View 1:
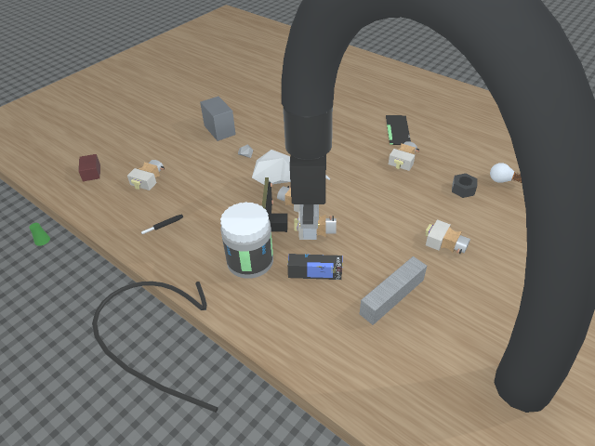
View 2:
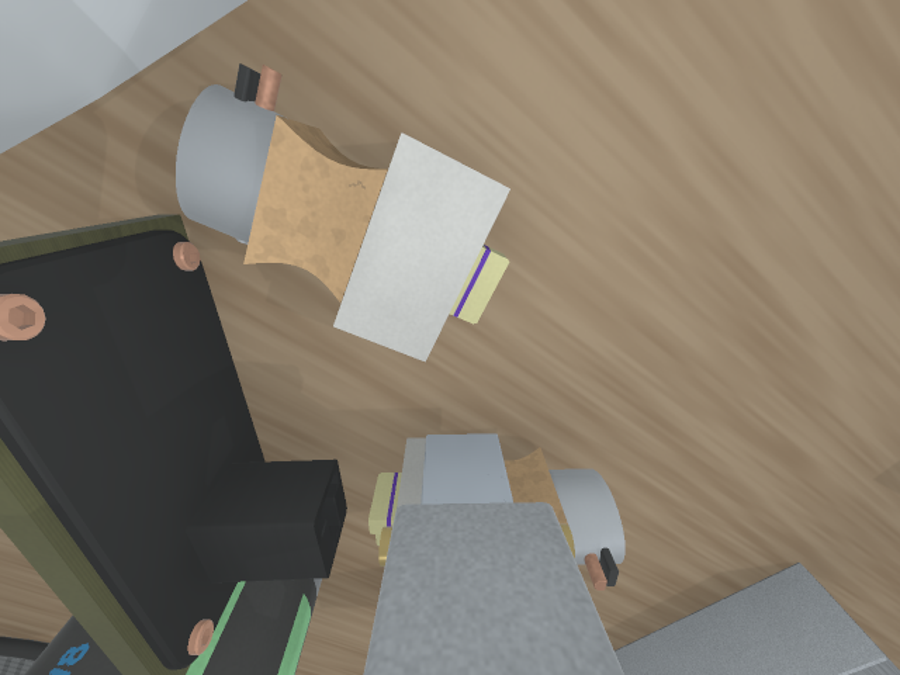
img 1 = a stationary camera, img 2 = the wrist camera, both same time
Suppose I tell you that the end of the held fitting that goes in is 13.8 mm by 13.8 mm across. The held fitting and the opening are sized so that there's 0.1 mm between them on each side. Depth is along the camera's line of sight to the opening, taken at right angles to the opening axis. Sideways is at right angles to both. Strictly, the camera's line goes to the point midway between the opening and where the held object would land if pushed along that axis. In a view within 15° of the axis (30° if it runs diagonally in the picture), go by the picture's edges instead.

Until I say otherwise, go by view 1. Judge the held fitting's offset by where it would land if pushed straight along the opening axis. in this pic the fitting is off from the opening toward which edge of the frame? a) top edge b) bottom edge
b

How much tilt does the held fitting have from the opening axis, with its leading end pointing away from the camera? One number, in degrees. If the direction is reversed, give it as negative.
1.1

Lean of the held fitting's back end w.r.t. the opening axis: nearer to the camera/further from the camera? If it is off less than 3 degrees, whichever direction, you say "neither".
neither

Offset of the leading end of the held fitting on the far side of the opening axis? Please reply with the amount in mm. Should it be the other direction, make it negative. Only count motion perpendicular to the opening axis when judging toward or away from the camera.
-0.8

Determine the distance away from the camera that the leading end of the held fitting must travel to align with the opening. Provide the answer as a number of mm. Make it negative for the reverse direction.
0.8
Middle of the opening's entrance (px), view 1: [287, 222]
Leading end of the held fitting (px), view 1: [294, 225]
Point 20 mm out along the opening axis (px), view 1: [302, 222]
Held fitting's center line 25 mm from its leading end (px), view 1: [313, 225]
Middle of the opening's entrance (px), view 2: [332, 515]
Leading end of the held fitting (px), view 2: [376, 516]
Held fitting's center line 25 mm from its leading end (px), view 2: [480, 514]
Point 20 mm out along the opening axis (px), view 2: [419, 512]
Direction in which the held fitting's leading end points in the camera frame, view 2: [-1.00, 0.01, -0.01]
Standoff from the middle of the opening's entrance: 9.2 mm
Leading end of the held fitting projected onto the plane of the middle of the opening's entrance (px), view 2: [337, 517]
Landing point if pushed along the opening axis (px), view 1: [287, 225]
